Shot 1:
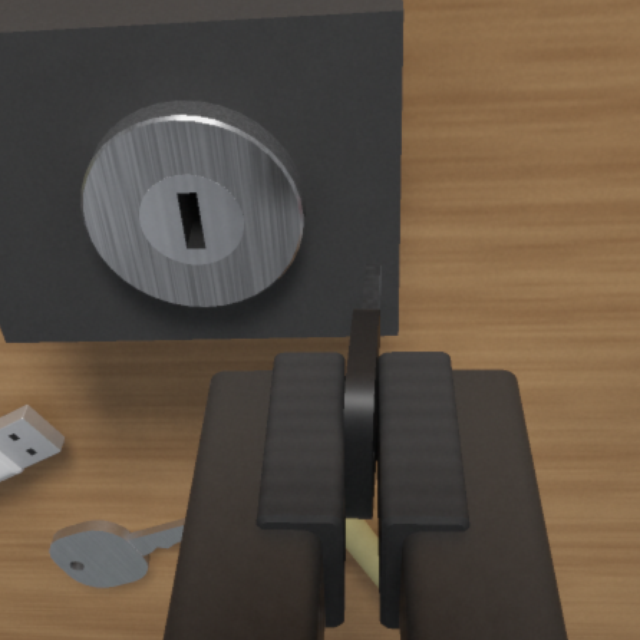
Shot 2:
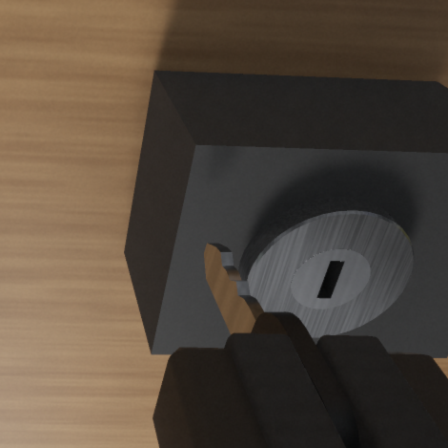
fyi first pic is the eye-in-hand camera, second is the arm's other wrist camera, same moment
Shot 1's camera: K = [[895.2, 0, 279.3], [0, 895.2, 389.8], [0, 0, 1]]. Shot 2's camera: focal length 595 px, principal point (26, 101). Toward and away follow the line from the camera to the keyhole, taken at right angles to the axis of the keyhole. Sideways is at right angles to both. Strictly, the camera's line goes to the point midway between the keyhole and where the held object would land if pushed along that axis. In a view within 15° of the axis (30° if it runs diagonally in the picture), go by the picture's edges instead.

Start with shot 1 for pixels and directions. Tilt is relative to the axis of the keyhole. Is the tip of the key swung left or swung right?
It's swung right.
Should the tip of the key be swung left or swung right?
It should be swung left.
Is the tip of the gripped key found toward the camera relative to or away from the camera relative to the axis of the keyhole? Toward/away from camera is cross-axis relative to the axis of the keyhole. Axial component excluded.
Away
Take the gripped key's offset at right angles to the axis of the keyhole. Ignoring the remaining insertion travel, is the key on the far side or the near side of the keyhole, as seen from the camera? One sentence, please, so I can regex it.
It is on the far side.
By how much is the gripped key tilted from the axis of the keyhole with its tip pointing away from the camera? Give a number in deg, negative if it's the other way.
4
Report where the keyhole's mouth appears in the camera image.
(191, 221)
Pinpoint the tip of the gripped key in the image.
(374, 276)
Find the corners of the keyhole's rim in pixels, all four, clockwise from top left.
(176, 192), (196, 192), (205, 248), (186, 248)
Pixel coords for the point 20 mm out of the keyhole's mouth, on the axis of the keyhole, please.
(168, 317)
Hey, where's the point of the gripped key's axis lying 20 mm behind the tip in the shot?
(366, 369)
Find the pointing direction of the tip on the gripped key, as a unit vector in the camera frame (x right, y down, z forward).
[0.12, -0.64, 0.76]
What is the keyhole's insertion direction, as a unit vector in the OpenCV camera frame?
[0.06, -0.69, 0.72]
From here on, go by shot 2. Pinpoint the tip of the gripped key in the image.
(210, 248)
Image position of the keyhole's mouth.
(330, 279)
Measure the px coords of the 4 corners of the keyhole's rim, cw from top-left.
(330, 260), (344, 260), (330, 298), (316, 298)
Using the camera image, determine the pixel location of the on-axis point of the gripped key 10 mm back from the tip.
(234, 296)
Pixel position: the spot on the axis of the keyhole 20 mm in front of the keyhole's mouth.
(397, 377)
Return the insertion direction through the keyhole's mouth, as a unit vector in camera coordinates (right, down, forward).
[-0.03, -0.45, 0.89]
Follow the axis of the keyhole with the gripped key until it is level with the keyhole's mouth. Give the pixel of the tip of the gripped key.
(206, 239)
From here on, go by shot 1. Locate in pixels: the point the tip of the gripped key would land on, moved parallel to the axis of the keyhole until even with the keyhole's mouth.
(374, 267)
